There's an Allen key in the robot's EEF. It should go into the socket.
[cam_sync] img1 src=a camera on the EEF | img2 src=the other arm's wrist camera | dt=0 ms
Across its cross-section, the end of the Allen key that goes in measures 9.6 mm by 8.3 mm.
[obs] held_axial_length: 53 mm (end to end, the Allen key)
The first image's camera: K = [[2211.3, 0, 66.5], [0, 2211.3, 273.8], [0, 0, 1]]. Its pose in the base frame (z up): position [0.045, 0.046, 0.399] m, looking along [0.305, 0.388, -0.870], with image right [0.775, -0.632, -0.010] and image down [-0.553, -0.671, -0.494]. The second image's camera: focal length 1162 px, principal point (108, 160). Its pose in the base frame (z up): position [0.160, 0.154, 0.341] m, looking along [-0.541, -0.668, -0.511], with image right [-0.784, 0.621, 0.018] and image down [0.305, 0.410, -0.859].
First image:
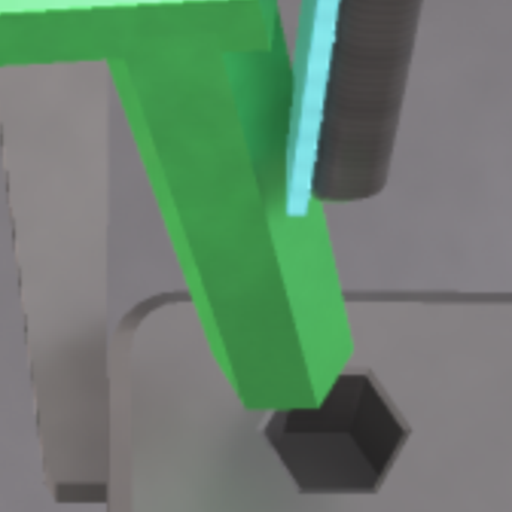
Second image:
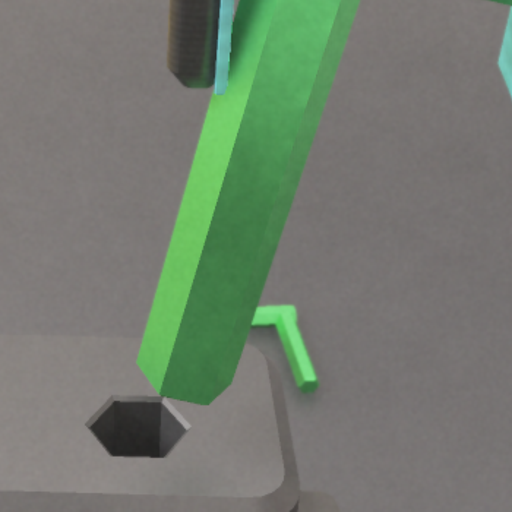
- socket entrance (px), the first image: (334, 429)
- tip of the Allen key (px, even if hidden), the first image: (283, 355)
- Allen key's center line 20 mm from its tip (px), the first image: (244, 222)
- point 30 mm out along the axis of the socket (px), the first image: (385, 237)
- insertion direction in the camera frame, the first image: [0.01, 0.44, 0.90]
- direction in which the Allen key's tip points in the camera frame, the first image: [0.20, 0.44, 0.88]
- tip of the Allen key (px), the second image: (182, 377)
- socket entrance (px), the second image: (138, 425)
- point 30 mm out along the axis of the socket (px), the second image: (147, 167)
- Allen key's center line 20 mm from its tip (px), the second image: (235, 205)
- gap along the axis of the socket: 7.9 mm
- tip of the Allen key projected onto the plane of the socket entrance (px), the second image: (179, 440)
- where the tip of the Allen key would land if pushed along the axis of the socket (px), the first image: (275, 401)

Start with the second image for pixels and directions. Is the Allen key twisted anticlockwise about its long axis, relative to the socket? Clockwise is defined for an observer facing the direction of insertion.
no

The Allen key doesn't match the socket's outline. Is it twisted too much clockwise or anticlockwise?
clockwise

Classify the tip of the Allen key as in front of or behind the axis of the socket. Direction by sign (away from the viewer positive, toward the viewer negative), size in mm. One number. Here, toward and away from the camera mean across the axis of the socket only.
-2.0

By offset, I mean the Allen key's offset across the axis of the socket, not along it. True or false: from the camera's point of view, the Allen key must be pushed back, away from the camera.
True
